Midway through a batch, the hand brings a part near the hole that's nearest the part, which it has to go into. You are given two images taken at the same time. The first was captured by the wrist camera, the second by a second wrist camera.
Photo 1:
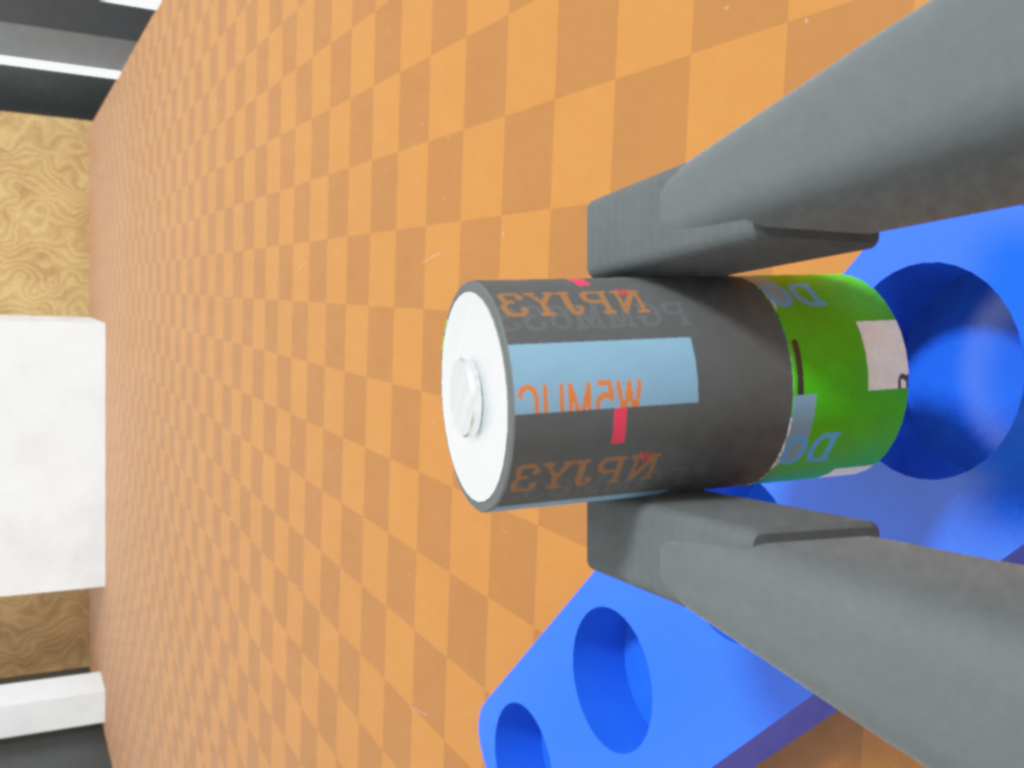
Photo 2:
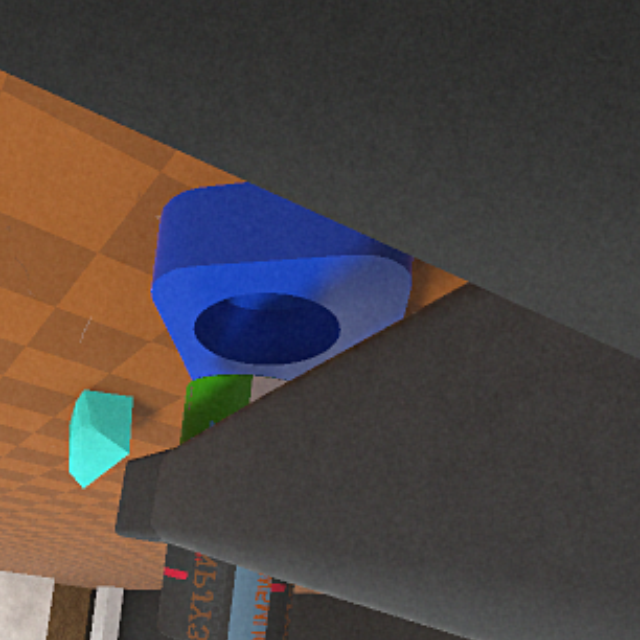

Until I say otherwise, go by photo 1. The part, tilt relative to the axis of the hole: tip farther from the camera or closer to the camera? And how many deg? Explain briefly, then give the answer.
If it were straight, the part would be seen about 43° from end-on
It's seen about 51° from end-on
Its back end leans 51 - 43 = 8° farther from the camera, so its tip points closer to the camera
So: Closer, 8°

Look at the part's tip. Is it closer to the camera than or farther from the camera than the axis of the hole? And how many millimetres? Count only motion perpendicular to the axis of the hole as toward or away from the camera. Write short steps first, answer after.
Photo 1: tip at (838, 374), hole at (922, 371)
Photo 2: tip at (250, 392), hole at (265, 333)
Let g be the gap along the axis, d the offset away from photo 1's camera, and s the offset downward in photo 1
s ≈ 0.4 mm
In photo 1 it looks 10.1 mm out along the axis: 0.63 g + 0.78 d = 10.1
In photo 2 it looks 11.4 mm out along the axis: 0.88 g + 0.4 d + 0.25 s = 11.4
Solving: g = 11.0 mm, d = 4.1 mm
So: Farther, 4.1 mm

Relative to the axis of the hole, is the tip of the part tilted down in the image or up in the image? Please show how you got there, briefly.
Tip at (838, 374)
50 mm back along its center line: (471, 396)
If it were straight, that would be at (494, 375)
The difference has a component of 22.0 px down in the image
At about 9.19 px/mm, that's 22.0 / 9.19 = 2.4 mm
Its back end leans asin(2.4 / 50) = 3° that way, so its tip points up in the image
So: Up

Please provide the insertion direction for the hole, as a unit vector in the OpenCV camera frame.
[0.88, -0.01, 0.47]

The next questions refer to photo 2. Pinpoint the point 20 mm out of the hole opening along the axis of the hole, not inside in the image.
(256, 428)

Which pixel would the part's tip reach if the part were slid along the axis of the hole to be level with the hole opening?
(255, 342)

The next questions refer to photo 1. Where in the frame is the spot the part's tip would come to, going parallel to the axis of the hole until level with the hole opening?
(897, 374)
